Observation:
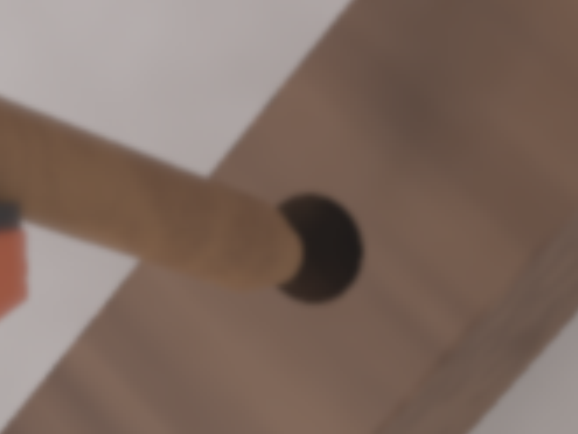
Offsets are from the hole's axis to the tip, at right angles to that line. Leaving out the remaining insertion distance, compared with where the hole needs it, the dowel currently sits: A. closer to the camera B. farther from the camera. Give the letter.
A

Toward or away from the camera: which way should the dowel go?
Away from the camera

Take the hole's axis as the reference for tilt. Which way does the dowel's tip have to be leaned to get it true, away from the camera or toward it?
Away

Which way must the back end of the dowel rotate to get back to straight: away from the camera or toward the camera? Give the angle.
Toward the camera, 6.1°

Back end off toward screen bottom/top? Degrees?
Toward screen top, 14.8°

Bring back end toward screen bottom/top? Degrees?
Toward screen bottom, 14.8°
